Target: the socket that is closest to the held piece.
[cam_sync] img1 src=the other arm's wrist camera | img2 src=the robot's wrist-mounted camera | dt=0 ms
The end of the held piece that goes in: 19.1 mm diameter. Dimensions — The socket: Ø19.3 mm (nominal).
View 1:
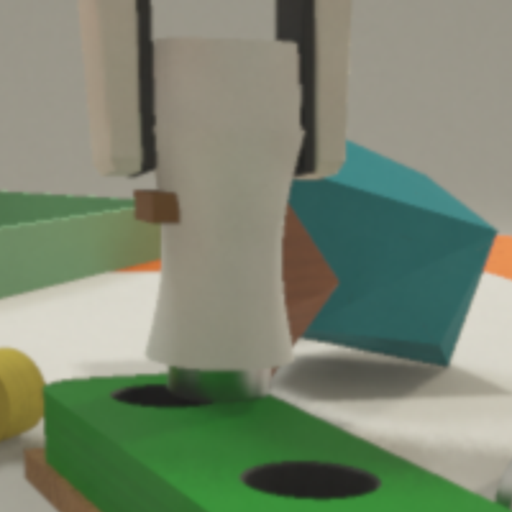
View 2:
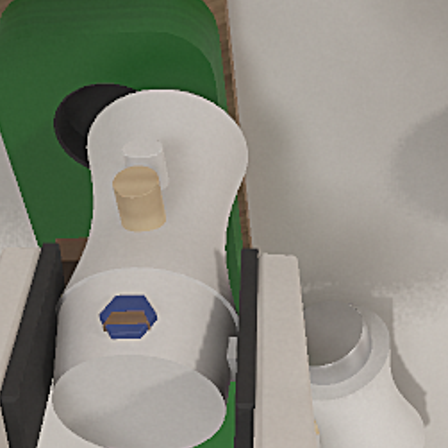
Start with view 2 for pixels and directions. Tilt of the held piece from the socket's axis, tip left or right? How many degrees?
0°

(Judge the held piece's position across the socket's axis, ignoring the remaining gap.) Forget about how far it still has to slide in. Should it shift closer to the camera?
No

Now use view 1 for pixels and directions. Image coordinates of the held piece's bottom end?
[218, 391]

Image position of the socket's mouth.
[166, 395]

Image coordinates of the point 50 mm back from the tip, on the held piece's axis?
[225, 97]

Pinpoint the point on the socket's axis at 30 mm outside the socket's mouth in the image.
[167, 222]

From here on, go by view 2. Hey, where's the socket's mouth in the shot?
[112, 131]

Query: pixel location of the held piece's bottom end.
[170, 129]

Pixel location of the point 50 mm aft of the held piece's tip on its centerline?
[144, 358]

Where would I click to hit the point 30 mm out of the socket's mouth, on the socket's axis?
[90, 256]

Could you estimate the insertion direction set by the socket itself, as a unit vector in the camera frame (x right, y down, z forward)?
[0.03, -0.77, 0.64]

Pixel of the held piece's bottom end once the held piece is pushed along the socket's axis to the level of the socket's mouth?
[170, 129]

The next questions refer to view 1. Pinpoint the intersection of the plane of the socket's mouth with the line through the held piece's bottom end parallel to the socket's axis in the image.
[218, 392]
